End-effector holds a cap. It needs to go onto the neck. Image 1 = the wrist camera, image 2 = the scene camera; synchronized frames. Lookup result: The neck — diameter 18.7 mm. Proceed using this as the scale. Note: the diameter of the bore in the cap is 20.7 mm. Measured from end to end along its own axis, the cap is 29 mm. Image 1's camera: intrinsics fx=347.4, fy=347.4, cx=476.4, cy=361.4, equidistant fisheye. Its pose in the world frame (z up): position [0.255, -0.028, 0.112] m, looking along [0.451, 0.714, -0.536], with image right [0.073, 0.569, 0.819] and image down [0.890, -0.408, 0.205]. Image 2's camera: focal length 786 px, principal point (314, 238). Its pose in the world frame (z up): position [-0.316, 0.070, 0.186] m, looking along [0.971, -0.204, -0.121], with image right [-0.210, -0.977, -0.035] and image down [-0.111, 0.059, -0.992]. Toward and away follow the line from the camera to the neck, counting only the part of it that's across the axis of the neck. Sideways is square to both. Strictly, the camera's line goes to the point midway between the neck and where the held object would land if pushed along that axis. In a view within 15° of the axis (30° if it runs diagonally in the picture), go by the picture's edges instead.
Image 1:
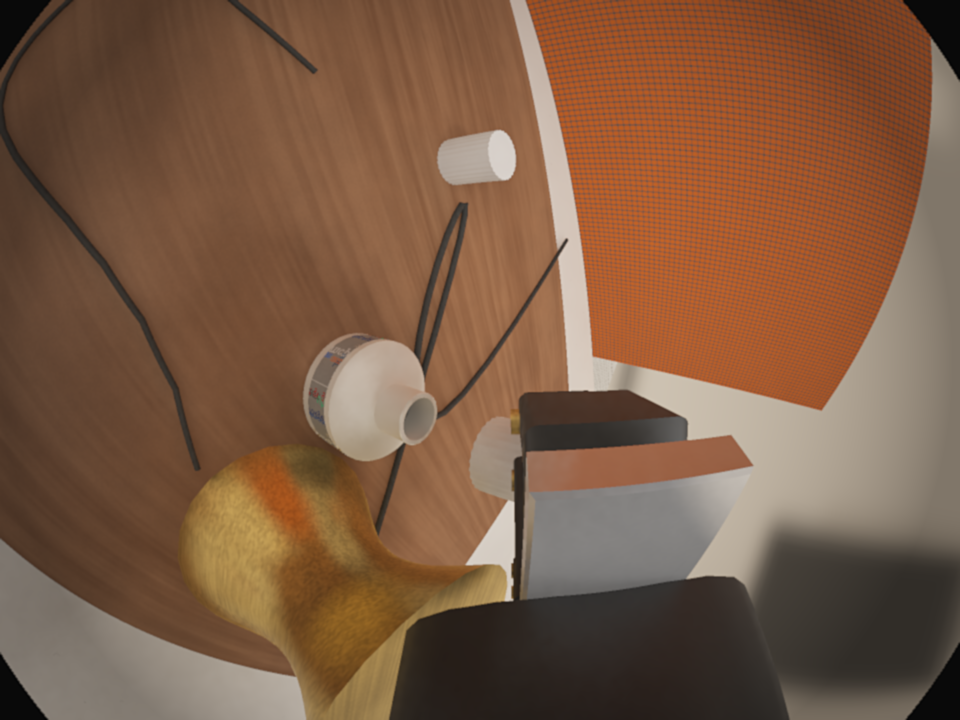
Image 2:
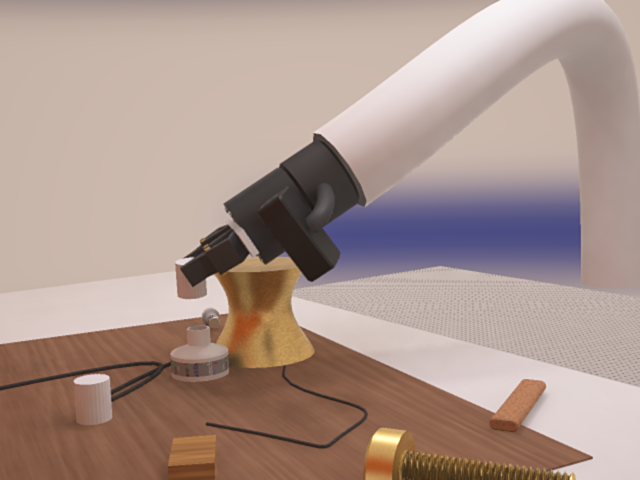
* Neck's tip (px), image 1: (419, 419)
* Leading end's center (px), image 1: (492, 454)
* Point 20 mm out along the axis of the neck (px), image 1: (467, 438)
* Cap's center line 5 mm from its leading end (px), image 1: (506, 457)
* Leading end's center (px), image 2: (192, 294)
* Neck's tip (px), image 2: (198, 328)
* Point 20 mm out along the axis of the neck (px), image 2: (196, 304)
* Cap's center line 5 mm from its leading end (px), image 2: (191, 289)
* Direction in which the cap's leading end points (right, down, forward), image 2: [0.03, 0.97, 0.23]
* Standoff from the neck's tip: 0.027 m
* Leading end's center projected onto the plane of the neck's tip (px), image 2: (194, 326)
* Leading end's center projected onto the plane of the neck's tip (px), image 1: (428, 427)
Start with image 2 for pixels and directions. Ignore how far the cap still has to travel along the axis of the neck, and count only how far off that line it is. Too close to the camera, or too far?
Too far.
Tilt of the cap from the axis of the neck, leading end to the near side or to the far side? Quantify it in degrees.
6.3 degrees to the far side
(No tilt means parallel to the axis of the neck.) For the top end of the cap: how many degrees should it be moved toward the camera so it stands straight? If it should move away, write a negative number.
-6.3°
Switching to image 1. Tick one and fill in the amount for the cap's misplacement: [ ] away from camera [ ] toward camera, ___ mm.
Away from camera, 6 mm
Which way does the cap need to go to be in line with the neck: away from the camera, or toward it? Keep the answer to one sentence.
It needs to go toward the camera.
